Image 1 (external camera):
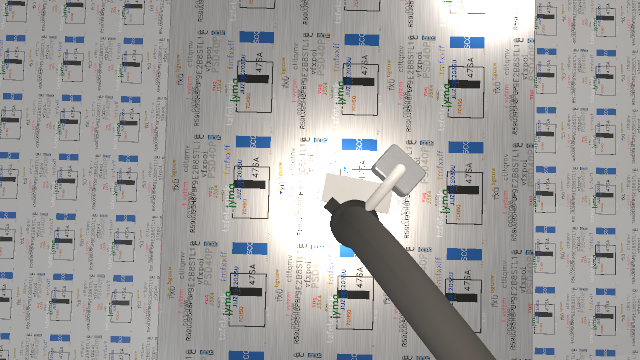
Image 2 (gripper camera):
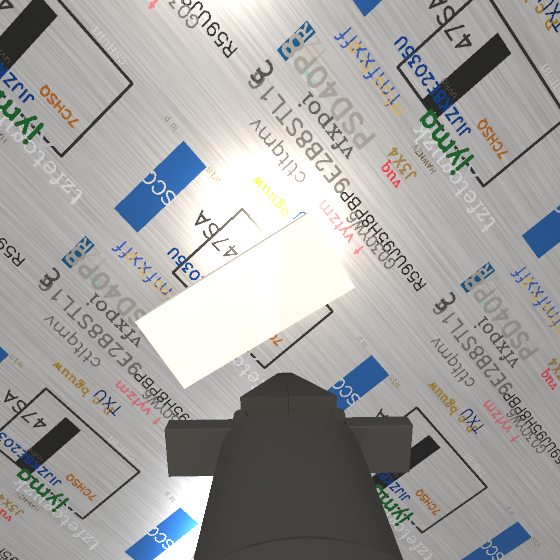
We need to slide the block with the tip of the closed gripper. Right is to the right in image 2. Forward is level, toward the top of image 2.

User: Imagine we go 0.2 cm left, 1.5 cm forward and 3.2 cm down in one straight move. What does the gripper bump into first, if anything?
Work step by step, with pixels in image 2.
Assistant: Path of the gripper's tip: [284, 378] to [280, 330]
Height above the table: 2.7 cm to -0.5 cm
After 2.5 cm, a finger hits the block at [262, 341].
Answer: The block
